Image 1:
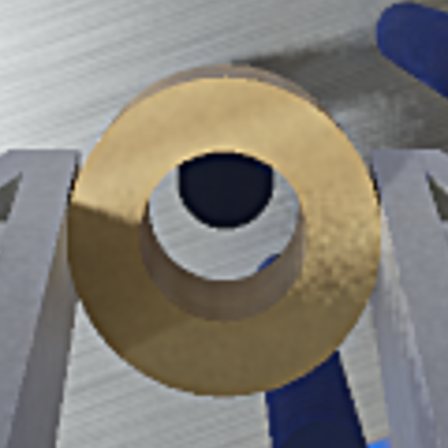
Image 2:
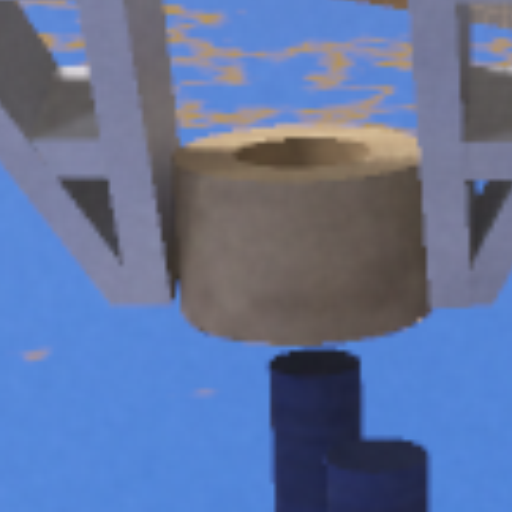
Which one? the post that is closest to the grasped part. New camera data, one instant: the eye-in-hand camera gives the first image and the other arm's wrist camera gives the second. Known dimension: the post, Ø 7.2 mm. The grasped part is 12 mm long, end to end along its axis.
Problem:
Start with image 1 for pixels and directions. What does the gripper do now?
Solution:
It's lined up and straight, so slide it straight on.
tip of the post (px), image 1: [225, 179]
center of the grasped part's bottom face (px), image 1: [223, 204]
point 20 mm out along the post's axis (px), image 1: [228, 230]
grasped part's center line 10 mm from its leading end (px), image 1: [223, 229]
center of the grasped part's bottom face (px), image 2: [309, 309]
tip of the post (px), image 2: [314, 362]
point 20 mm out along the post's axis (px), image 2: [305, 111]
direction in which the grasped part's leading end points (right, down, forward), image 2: [0.00, 0.94, 0.33]
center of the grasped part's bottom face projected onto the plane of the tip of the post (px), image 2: [311, 366]
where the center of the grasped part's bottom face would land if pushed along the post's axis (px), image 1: [223, 193]

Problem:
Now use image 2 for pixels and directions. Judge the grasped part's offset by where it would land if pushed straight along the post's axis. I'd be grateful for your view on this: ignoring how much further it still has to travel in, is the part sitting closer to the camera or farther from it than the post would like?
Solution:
closer

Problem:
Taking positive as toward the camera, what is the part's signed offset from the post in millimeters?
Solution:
+1.0 mm

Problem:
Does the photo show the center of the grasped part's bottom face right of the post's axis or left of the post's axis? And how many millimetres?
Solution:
left, 0.3 mm
